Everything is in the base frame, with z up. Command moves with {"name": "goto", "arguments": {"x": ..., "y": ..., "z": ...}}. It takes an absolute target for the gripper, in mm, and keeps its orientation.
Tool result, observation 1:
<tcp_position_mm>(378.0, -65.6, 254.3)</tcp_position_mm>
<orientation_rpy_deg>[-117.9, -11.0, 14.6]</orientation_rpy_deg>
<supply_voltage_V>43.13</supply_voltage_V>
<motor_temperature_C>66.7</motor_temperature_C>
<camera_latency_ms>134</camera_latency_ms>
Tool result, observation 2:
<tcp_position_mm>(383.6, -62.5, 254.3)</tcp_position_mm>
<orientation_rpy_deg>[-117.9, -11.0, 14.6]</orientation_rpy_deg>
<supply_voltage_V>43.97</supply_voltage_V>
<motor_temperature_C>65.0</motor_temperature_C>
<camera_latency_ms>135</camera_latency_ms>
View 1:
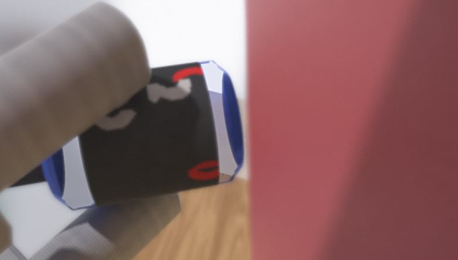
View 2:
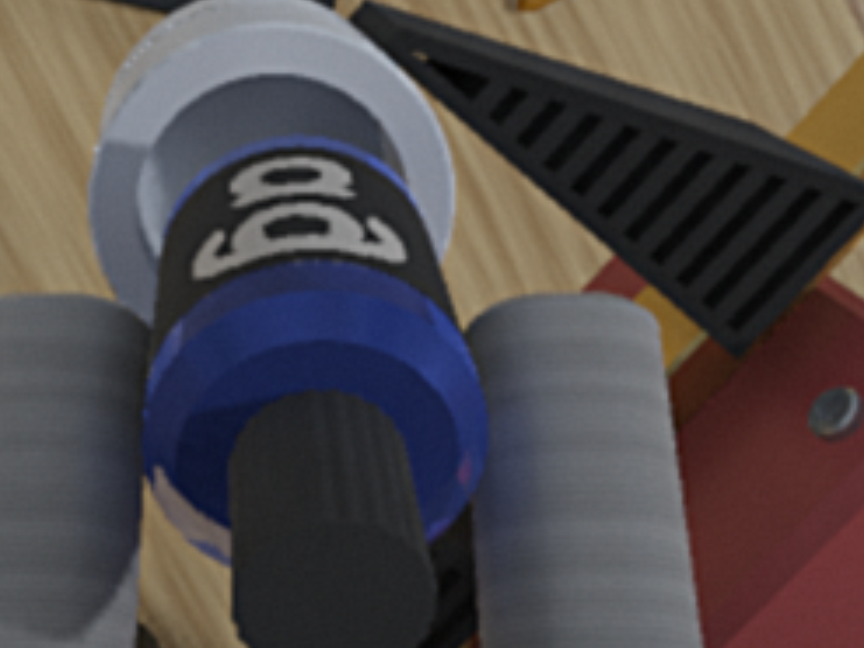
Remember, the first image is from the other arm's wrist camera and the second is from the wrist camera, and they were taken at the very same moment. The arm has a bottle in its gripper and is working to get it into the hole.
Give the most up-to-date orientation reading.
[-117.9, -11.0, 14.6]
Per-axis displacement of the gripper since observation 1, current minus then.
(5.6, 3.1, 0.0)
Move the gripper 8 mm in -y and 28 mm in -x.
{"name": "goto", "arguments": {"x": 355.6, "y": -70.5, "z": 254.3}}
